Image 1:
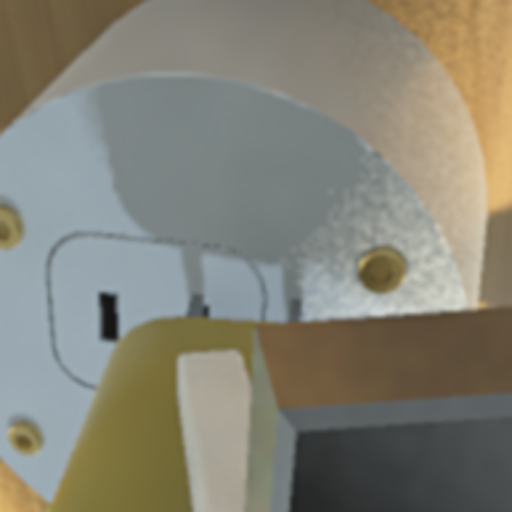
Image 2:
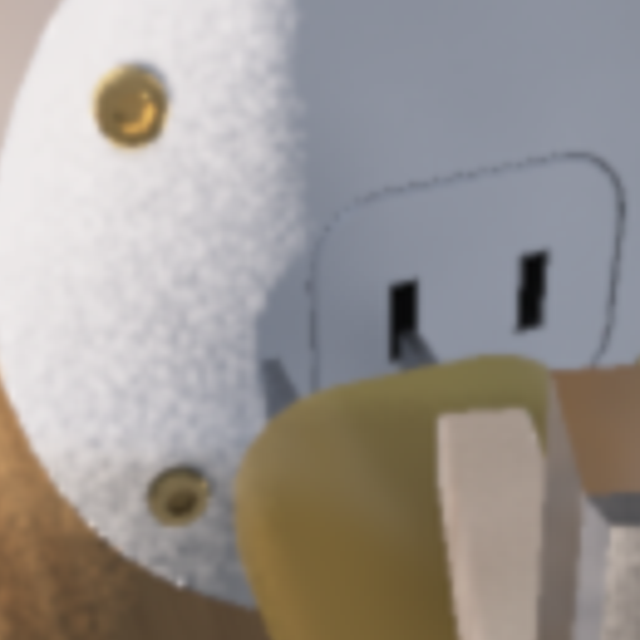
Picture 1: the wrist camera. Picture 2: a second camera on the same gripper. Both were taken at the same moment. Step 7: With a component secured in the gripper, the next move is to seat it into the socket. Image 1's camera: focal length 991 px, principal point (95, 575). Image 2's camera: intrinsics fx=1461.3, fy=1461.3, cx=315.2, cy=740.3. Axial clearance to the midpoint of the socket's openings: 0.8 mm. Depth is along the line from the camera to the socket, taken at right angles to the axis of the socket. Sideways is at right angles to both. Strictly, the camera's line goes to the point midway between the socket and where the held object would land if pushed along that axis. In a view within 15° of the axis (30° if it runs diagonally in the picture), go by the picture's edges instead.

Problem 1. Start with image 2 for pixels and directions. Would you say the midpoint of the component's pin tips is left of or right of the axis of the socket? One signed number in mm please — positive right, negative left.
-12
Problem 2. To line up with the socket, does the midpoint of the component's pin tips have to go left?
no
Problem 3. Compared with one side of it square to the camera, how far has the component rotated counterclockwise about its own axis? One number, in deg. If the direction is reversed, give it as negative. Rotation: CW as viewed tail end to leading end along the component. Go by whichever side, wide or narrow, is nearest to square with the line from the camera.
-23.9
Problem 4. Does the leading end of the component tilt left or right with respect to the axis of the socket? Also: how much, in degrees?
4.0° right
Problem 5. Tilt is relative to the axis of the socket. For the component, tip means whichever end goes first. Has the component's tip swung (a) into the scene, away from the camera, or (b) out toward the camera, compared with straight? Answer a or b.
a
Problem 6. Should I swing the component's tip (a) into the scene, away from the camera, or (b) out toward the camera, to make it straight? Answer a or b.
b
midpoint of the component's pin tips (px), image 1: (246, 317)
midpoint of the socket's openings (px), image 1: (153, 323)
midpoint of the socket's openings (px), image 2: (468, 306)
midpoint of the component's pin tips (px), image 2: (340, 374)
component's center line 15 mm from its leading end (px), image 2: (392, 462)
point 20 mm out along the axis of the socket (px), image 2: (576, 415)
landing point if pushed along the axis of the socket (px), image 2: (336, 370)
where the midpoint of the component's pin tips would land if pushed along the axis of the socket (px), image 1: (247, 313)
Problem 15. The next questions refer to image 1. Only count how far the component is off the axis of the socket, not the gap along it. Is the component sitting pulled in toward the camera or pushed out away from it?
Pulled in toward the camera, 8 mm.
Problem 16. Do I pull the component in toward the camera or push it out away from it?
Push it out away from the camera, 8 mm.
